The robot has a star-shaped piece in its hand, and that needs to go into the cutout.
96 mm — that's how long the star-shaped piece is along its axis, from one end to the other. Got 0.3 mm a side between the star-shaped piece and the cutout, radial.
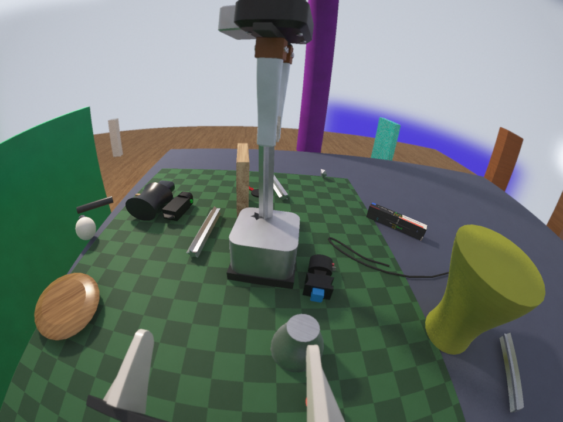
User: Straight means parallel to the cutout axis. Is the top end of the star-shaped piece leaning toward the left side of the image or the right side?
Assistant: Left side
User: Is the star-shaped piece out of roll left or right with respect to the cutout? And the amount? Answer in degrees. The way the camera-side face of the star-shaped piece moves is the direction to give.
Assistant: Unclear from this view: somewhere between 11 deg left and 20 deg right. I'd look again from closer, or from another side.
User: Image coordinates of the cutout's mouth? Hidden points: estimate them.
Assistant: (257, 215)
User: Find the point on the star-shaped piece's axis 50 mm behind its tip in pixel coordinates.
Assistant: (266, 172)
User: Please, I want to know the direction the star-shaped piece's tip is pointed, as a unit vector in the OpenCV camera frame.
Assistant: [-0.04, 0.85, 0.53]
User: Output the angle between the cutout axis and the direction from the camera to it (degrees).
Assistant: 57 deg
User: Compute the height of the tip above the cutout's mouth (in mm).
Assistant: 0.4 mm
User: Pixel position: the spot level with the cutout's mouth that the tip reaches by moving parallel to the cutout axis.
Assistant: (266, 216)
